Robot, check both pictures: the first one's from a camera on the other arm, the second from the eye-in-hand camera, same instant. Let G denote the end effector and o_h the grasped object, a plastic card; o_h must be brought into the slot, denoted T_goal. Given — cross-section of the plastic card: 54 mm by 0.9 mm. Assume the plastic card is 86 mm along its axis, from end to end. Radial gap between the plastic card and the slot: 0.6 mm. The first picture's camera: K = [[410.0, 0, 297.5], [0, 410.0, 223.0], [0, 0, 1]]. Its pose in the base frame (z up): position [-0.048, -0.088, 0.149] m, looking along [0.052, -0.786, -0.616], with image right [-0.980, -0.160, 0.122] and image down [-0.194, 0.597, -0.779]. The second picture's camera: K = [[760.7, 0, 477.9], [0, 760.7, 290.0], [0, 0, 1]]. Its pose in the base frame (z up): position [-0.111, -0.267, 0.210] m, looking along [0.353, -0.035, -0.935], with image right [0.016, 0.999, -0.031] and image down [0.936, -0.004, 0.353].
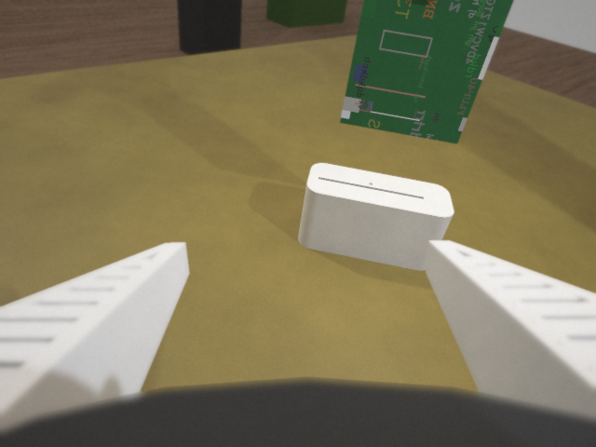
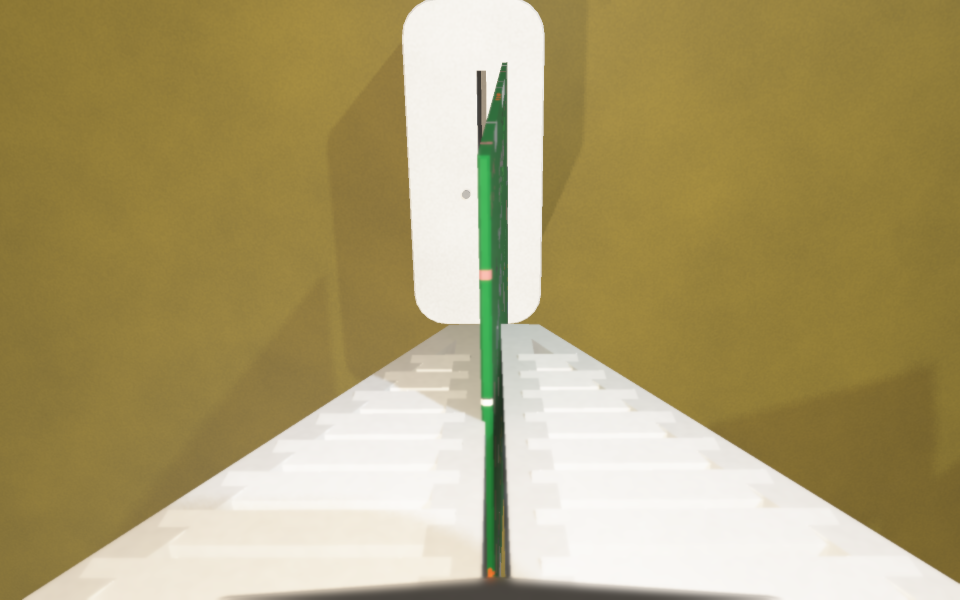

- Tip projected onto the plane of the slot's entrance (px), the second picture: [505, 173]
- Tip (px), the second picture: [505, 212]
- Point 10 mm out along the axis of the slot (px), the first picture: [375, 171]
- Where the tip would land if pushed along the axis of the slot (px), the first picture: [379, 195]

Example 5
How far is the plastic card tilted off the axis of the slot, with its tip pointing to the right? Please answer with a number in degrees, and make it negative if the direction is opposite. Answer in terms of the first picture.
0
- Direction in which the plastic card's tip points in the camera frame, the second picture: [0.05, -0.36, 0.93]
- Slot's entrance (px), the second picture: [482, 194]
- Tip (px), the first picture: [398, 133]

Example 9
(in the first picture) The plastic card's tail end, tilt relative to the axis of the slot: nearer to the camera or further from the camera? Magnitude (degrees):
1° further
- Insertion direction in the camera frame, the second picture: [0.03, -0.35, 0.93]
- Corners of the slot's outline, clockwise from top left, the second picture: [476, 71], [486, 71], [488, 303], [480, 303]
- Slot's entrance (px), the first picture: [370, 187]
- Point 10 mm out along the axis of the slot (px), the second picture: [481, 204]
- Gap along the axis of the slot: 34 mm
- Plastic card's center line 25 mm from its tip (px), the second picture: [502, 254]
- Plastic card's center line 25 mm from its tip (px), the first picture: [414, 78]

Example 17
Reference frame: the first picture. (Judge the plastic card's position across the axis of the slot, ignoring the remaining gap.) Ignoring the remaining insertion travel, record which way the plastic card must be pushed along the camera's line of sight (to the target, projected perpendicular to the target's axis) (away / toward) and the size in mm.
Away, 4 mm

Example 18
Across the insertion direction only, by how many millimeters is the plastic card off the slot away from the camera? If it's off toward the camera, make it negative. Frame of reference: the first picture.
-4 mm

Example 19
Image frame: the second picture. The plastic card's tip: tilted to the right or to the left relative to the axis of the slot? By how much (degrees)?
1° right
